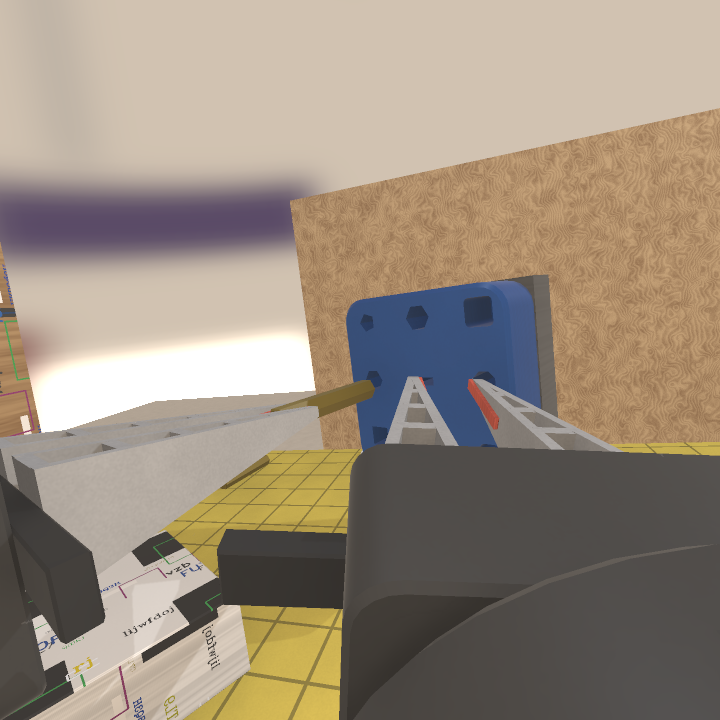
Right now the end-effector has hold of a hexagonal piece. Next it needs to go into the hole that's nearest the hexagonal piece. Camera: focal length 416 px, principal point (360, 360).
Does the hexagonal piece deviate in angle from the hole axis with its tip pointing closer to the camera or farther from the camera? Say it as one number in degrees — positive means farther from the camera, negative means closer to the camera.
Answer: 0.0

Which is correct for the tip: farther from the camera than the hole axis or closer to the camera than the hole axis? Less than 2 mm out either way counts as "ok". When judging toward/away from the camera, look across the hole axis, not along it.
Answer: ok
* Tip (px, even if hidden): (367, 388)
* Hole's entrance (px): (374, 380)
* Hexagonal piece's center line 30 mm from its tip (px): (324, 403)
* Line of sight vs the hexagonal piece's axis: 41.6°
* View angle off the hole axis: 40.4°
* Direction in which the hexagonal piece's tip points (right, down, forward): [0.64, -0.17, 0.75]
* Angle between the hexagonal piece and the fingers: 0.0°
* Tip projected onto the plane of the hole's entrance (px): (374, 386)
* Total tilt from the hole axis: 0.0°
